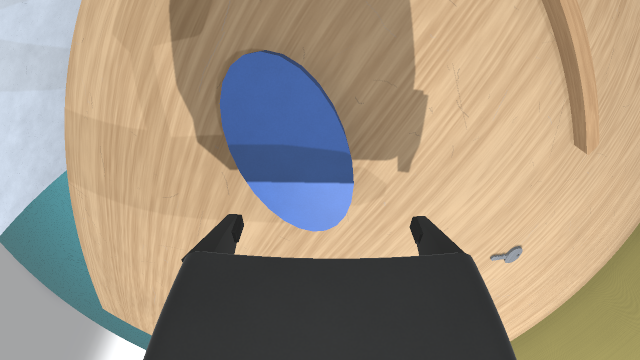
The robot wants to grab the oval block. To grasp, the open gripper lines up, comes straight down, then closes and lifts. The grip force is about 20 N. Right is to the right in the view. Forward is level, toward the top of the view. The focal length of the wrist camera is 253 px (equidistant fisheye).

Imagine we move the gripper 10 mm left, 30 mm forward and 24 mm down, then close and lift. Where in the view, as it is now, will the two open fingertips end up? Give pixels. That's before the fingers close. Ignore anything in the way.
(228, 151) and (391, 153)

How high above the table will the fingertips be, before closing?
5 mm

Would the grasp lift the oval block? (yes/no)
yes

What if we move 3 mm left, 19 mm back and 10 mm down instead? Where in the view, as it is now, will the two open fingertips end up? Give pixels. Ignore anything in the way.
(247, 232) and (394, 234)

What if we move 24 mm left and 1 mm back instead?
(205, 219) and (369, 224)

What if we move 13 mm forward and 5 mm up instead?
(236, 207) and (418, 209)
